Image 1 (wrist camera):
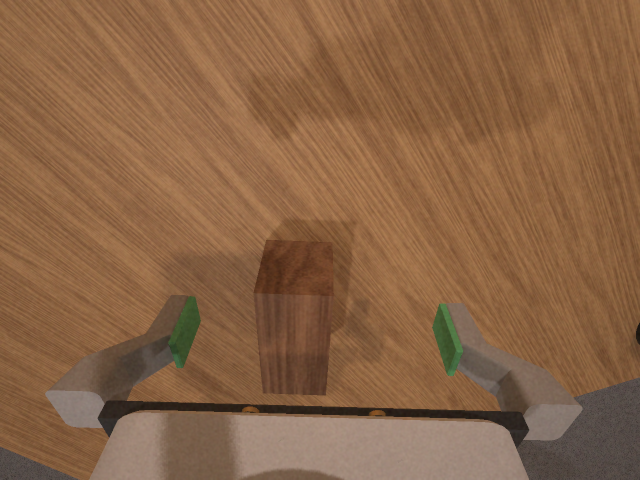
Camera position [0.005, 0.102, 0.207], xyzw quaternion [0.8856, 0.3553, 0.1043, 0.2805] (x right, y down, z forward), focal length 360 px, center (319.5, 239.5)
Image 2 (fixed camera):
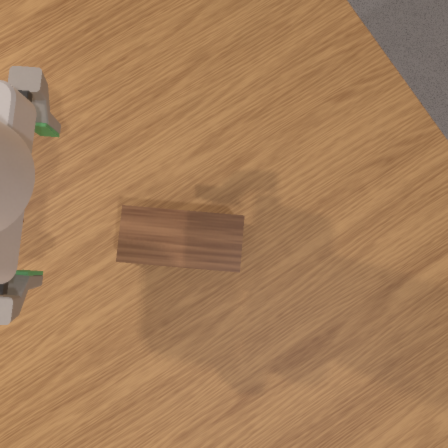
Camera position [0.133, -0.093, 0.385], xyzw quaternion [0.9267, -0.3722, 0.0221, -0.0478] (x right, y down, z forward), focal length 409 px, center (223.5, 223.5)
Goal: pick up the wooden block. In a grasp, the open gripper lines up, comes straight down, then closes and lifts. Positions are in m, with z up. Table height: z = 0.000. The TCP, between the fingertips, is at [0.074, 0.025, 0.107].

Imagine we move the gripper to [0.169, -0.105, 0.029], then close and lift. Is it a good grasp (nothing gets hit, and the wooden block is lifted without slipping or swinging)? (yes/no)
no
